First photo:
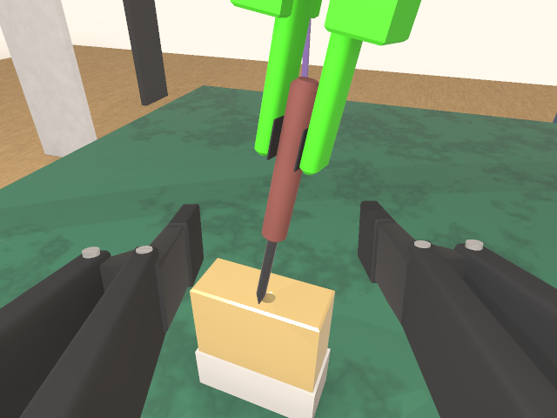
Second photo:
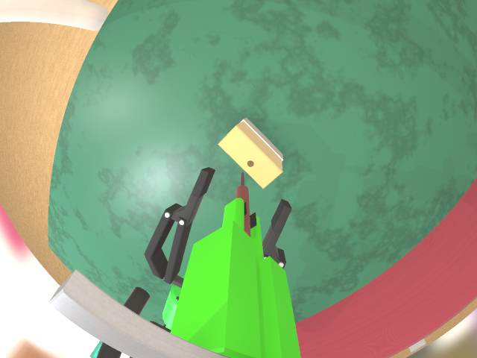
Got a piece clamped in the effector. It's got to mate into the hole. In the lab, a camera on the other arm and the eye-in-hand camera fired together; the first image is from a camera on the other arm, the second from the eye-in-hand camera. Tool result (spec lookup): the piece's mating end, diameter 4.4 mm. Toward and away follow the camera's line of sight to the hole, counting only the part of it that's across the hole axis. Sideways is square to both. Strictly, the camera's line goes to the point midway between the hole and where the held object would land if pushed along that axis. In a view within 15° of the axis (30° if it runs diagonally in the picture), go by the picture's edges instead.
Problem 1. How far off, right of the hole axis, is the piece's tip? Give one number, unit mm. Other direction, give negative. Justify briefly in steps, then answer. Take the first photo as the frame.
Tip at (258, 303), hole at (267, 297)
Gap along the axis ≈ 5.6 mm
Pushed straight in, it lands at (258, 312)
Its miss has a component of 9.1 px left
Scale that way ≈ 2.05 px/mm
Offset = 9.1 / 2.05 = 4.4 mm
Final answer: -4.4
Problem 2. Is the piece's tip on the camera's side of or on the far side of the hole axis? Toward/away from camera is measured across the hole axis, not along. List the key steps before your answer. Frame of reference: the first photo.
The first photo: tip at (258, 303), hole at (267, 297)
The second photo: tip at (242, 172), hole at (250, 163)
Let g be the gap along the axis, d the offset away from the first photo's camera, and s the offset to the right in the first photo
s ≈ -4.4 mm
In the first photo it looks -2.9 mm out along the axis: 0.7 g + 0.71 d + 0.01 s = -2.9
In the second photo it looks 10.9 mm out along the axis: 0.31 g - 0.95 d - 0.01 s = 10.9
Solving: g = 5.6 mm, d = -9.6 mm
Final answer: Camera's side
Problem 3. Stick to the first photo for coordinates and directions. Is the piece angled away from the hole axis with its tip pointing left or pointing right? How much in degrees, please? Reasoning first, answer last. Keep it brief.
Tip at (258, 303)
50 mm back along its center line: (278, 216)
If it were straight, that would be at (257, 214)
The difference has a component of 20.7 px right
At about 2.52 px/mm, that's 20.7 / 2.52 = 8.2 mm
Its tail end leans asin(8.2 / 50) = 9° that way, so its tip points left
Final answer: Left, 9 deg
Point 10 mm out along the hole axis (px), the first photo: (268, 282)
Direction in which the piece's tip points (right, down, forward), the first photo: [-0.18, 0.82, 0.54]
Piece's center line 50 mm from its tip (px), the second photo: (242, 195)
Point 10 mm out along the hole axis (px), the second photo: (249, 166)
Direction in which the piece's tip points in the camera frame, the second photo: [0.01, -0.40, 0.92]
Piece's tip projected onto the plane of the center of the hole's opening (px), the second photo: (243, 170)
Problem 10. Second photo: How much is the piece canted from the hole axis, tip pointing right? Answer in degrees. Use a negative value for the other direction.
-9
